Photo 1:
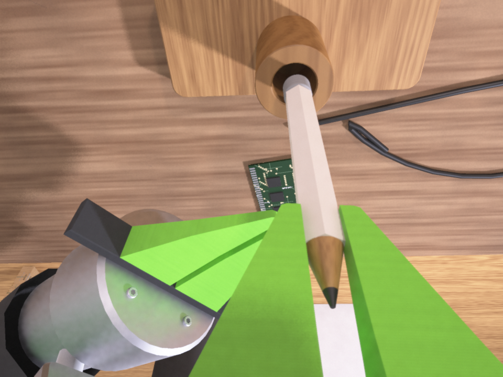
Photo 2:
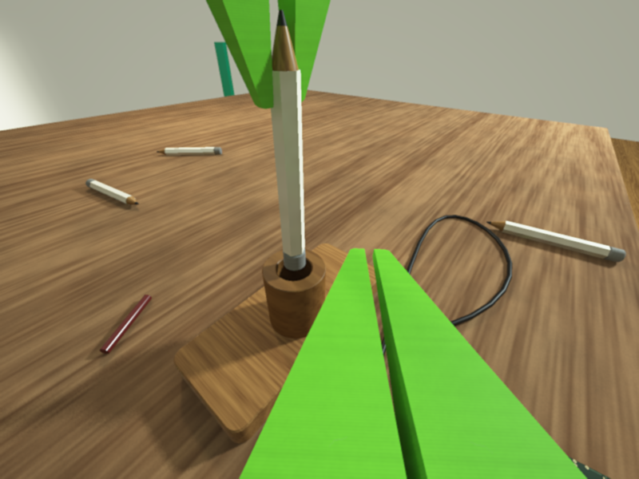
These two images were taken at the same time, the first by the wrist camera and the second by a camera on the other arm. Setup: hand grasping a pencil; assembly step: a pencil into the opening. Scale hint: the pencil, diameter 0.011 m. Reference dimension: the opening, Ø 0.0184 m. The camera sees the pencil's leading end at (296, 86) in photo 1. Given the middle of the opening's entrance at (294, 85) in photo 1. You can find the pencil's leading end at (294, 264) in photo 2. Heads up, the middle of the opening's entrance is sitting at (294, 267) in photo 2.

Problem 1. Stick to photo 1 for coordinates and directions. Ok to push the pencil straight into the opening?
Yes. It's lined up and straight, so slide it straight in.
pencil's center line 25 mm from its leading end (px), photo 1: (301, 117)
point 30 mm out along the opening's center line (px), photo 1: (299, 123)
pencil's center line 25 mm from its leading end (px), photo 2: (292, 223)
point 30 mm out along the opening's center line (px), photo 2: (290, 218)
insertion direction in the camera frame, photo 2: [-0.01, 0.80, 0.60]
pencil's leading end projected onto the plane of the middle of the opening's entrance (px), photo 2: (295, 266)
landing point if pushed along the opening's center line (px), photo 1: (296, 84)
